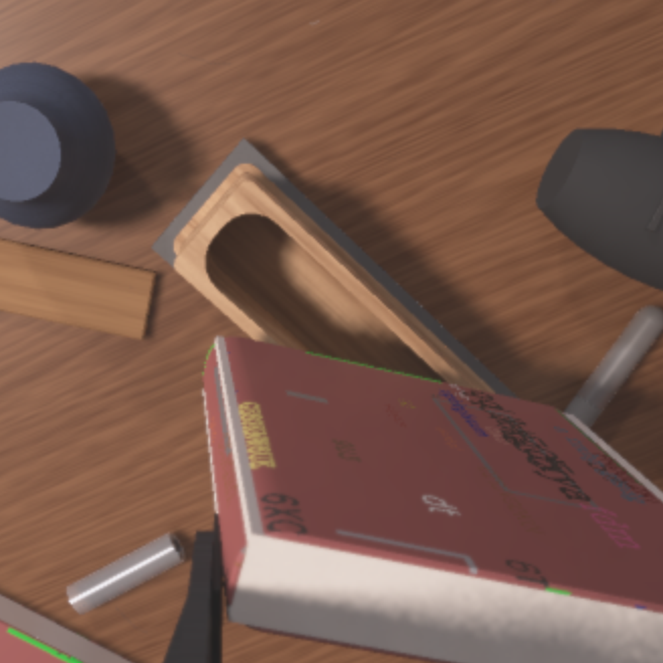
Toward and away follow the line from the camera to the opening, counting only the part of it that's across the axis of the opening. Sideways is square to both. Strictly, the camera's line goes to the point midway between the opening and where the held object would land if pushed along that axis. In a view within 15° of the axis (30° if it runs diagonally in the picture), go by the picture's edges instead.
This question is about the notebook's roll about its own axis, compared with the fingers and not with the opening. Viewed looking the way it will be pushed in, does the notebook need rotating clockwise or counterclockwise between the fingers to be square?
counterclockwise
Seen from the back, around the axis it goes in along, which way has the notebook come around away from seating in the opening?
Counterclockwise
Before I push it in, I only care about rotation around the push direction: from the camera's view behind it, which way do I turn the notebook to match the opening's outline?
Clockwise
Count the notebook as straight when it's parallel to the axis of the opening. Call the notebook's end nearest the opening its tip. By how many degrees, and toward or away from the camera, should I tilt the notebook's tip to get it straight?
4 degrees, away from the camera.
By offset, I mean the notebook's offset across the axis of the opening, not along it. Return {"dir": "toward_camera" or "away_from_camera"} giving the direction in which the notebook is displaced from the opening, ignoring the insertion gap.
{"dir": "away_from_camera"}
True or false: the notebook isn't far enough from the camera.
False
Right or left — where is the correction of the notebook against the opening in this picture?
Left
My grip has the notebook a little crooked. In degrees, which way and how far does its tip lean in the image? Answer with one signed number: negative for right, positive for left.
2°
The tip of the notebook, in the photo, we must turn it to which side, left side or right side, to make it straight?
right
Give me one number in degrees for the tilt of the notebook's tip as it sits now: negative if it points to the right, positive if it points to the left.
+2°
